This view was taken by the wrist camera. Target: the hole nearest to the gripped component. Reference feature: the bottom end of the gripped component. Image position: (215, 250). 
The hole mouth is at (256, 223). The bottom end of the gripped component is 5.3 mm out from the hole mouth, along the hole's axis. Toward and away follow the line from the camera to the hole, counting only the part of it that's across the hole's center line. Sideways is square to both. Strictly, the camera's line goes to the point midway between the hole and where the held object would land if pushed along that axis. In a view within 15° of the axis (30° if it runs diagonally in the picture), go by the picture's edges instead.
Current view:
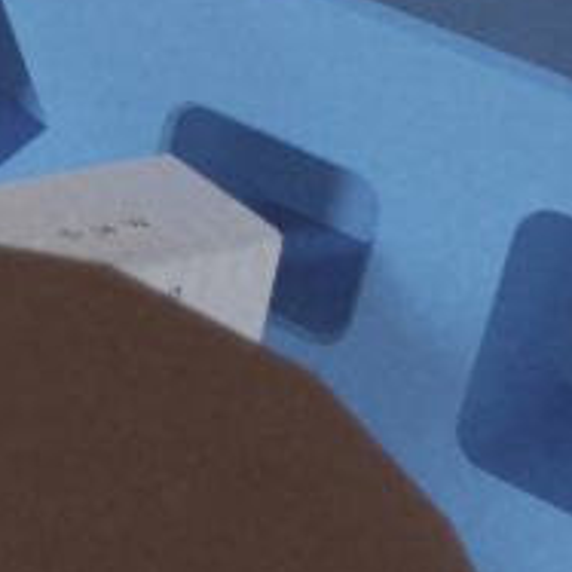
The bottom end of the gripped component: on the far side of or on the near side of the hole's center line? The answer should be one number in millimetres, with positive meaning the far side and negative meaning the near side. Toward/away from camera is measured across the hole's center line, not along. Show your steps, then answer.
Leading end at (215, 250), hole at (256, 223)
Gap along the axis ≈ 5.3 mm
Pushed straight in, it lands at (247, 230)
Its miss has a component of 11.3 px to the far side
Scale that way ≈ 9.44 px/mm
Offset = 11.3 / 9.44 = 1.2 mm
=> 1.2
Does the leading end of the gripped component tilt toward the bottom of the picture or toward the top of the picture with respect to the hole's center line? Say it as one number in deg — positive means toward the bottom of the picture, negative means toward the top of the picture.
16
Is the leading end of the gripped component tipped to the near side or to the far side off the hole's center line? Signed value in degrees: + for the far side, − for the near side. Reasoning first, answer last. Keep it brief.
Leading end at (215, 250)
10 mm back along its center line: (121, 270)
If it were straight, that would be at (153, 290)
The difference has a component of 20.1 px to the far side
At about 9.43 px/mm, that's 20.1 / 9.43 = 2.1 mm
Its back end leans asin(2.1 / 10) = 12° that way, so its leading end points to the near side
=> -12
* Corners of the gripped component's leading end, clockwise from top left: (174, 159), (282, 236), (259, 345), (153, 264)
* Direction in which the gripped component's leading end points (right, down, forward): [0.87, -0.15, 0.47]
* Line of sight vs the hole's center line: 36°
